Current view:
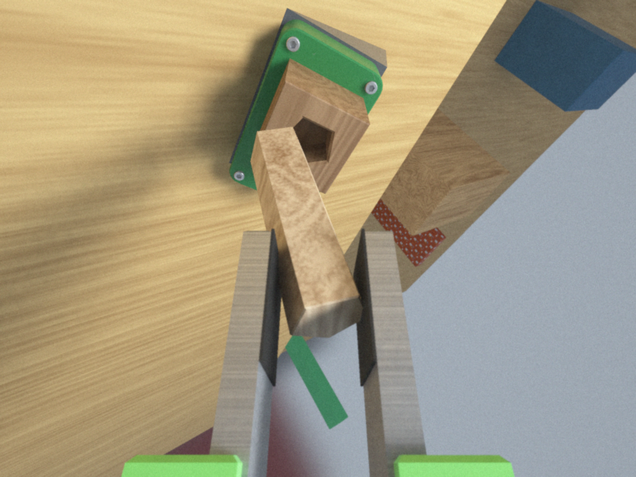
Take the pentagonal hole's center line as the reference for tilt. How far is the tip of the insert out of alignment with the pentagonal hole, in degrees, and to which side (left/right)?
16.0 degrees, left
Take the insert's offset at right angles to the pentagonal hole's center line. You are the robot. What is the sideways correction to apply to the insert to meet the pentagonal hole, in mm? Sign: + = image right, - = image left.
+10.9 mm
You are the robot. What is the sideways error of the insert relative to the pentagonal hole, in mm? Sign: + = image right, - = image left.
-10.9 mm
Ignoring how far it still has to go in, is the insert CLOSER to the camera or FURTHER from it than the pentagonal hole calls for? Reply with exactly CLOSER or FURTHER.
CLOSER
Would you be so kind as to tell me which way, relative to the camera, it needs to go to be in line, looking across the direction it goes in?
Away from the camera
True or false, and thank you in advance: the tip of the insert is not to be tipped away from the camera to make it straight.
False
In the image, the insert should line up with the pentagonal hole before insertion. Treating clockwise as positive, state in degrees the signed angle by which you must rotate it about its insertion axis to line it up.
+27.0°
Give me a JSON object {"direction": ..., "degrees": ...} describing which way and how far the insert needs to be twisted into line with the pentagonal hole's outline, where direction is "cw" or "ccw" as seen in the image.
{"direction": "cw", "degrees": 27.0}
